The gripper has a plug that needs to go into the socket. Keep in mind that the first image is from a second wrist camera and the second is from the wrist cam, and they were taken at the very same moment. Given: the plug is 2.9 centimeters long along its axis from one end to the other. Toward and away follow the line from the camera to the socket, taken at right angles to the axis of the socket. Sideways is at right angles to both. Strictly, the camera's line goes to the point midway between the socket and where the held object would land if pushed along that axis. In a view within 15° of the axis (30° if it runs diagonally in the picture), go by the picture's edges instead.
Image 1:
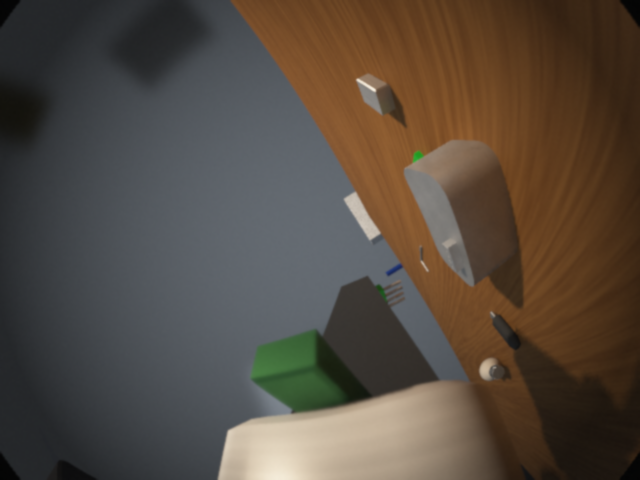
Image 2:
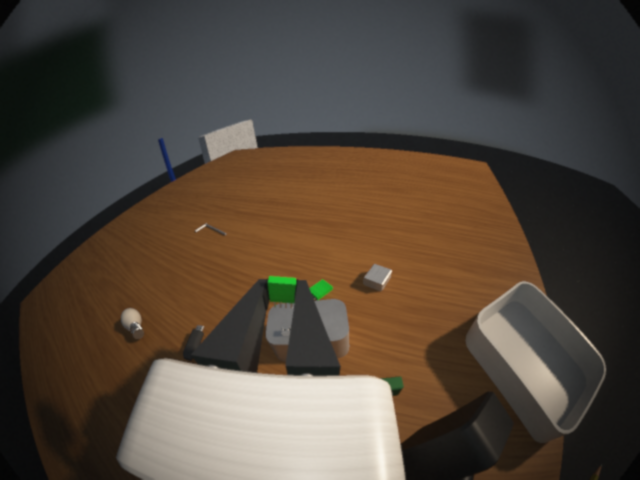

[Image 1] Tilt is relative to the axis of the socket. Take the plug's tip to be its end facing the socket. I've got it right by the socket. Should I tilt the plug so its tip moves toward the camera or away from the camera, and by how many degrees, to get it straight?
Tip toward the camera, 13°

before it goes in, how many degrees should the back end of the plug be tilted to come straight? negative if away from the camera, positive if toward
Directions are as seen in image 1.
-13°
